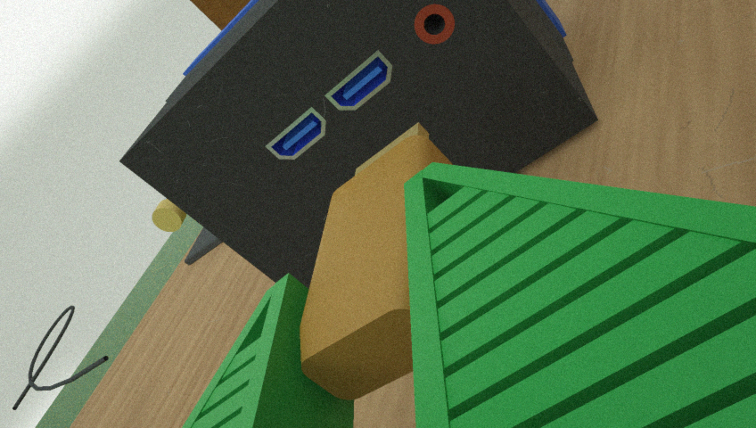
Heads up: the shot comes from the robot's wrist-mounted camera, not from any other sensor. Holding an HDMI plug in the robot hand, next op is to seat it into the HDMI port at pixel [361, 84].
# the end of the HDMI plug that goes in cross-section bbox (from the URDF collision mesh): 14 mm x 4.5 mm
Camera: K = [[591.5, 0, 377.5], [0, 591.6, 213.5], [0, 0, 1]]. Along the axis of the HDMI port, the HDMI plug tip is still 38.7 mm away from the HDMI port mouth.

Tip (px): (395, 154)
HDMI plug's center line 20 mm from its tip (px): (387, 227)
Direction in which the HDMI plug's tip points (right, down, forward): [0.08, -0.60, 0.80]
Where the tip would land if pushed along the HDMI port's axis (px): (405, 63)
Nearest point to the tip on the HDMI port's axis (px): (339, 179)
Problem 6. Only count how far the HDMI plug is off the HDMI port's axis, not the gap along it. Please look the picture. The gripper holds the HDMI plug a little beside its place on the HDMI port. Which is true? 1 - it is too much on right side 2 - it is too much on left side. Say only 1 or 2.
1
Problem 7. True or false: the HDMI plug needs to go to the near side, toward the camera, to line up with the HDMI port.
False
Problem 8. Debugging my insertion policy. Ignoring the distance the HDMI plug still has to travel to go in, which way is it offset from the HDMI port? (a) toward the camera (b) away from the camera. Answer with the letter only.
a
